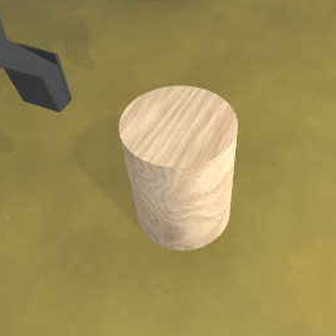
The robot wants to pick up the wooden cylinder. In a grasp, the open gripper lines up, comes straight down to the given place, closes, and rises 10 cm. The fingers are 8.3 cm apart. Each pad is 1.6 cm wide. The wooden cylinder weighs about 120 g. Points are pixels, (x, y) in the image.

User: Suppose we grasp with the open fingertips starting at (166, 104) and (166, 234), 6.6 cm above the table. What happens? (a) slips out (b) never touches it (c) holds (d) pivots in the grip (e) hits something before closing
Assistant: e
